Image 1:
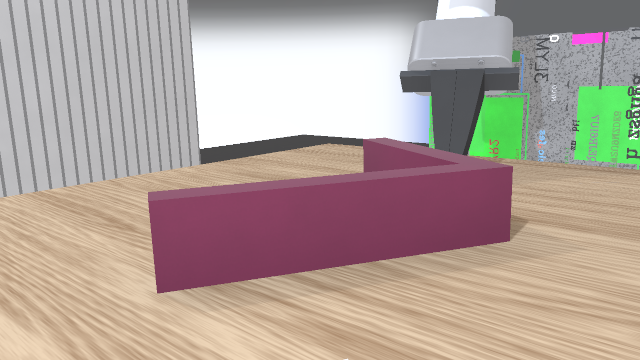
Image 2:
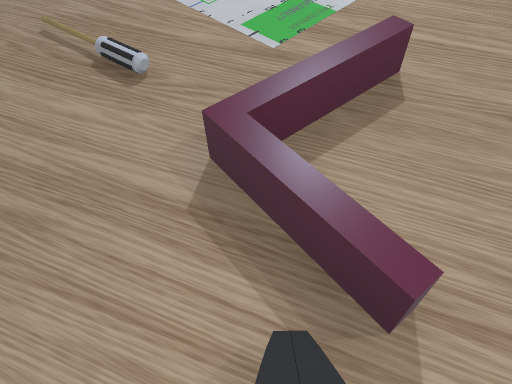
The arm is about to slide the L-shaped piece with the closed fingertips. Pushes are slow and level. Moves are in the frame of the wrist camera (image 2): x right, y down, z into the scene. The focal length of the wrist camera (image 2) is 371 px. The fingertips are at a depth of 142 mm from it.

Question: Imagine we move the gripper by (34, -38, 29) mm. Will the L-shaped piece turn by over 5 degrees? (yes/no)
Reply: yes
